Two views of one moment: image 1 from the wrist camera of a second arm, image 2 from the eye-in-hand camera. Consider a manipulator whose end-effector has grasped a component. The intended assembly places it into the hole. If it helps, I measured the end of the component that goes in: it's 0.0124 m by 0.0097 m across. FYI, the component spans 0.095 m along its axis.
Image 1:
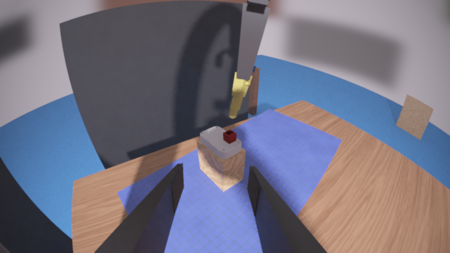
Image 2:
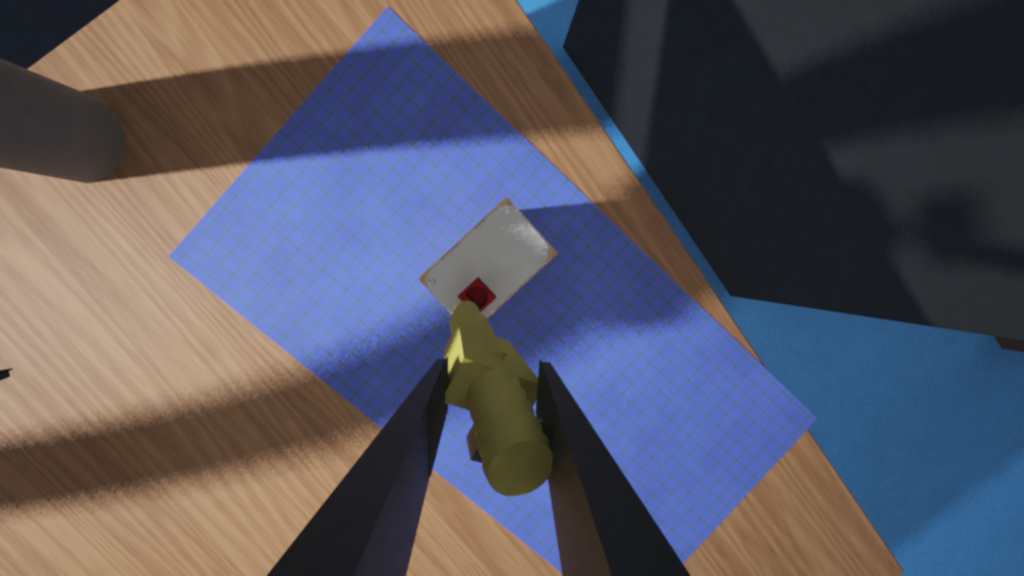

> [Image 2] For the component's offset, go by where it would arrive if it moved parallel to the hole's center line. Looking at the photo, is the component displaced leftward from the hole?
Yes

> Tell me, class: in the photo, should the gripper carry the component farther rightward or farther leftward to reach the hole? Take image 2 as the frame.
It should carry it farther rightward.

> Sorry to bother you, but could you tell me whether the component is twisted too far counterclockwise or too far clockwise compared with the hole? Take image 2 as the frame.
Counterclockwise

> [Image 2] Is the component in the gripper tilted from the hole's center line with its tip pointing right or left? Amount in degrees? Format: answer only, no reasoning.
11 degrees left

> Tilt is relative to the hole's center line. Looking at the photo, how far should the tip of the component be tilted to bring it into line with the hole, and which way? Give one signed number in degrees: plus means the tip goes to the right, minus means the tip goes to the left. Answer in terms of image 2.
11°

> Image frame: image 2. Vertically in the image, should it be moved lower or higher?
Higher

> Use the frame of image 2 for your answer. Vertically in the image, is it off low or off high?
Low

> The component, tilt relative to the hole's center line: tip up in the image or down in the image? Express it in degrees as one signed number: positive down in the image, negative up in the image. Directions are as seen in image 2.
-13

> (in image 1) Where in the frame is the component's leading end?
(232, 117)

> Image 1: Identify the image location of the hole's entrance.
(229, 132)

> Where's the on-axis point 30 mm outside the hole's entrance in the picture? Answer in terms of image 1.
(230, 116)

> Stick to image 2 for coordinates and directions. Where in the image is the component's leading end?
(465, 312)

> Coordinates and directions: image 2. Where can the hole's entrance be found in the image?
(476, 297)

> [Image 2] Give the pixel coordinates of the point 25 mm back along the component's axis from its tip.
(473, 335)

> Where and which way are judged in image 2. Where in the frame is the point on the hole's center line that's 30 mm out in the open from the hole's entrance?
(474, 304)

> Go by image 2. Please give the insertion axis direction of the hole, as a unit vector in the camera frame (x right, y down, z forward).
[-0.06, -0.08, 0.99]

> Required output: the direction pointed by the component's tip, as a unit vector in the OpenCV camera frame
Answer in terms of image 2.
[-0.25, -0.31, 0.92]

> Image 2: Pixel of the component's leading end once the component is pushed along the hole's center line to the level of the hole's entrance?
(469, 304)

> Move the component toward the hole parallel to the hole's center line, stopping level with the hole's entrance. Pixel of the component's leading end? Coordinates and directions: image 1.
(232, 134)
